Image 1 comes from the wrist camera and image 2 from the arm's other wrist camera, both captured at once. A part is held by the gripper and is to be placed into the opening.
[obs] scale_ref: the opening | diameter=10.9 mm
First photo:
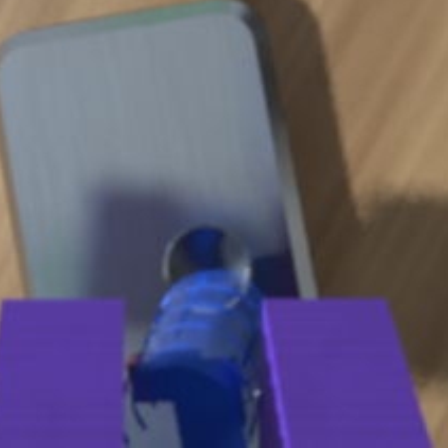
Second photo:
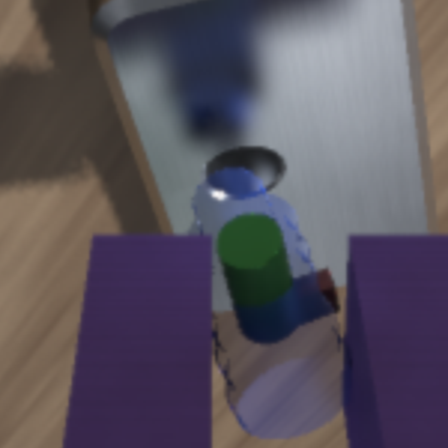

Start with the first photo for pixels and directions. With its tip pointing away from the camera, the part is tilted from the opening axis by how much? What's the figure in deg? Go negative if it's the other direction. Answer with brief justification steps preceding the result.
If it were straight, the part would be seen about 17° from end-on
It's seen about 27° from end-on
Its rear end leans 27 - 17 = 10° farther from the camera, so its tip points closer to the camera
Answer: -10
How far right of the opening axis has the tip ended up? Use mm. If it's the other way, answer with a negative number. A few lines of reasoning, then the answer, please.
Tip at [227, 303], opening at [207, 268]
Gap along the axis ≈ 5.0 mm
Pushed straight in, it lands at [229, 291]
Its miss has a component of 26.6 px right
Scale that way ≈ 7.54 px/mm
Offset = 26.6 / 7.54 = 3.5 mm
Answer: 3.5
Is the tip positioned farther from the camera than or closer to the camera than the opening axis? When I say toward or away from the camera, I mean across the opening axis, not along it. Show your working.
The first photo: tip at [227, 303], opening at [207, 268]
The second photo: tip at [226, 193], opening at [243, 173]
Let g be the gap along the axis, d the offset away from the first photo's camera, and s the offset to the right in the first photo
s ≈ 3.5 mm
In the first photo it looks 3.5 mm out along the axis: 0.28 g + 0.96 d - 0.03 s = 3.5
In the second photo it looks 2.1 mm out along the axis: 0.82 g - 0.55 d - 0.18 s = 2.1
Solving: g = 4.9 mm, d = 2.3 mm
Answer: farther
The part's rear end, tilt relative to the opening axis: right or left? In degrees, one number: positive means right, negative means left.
-5
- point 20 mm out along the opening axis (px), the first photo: [196, 315]
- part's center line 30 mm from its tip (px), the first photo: [183, 424]
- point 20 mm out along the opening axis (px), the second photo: [268, 308]
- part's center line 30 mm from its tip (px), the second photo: [295, 394]
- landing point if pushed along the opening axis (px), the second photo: [221, 162]
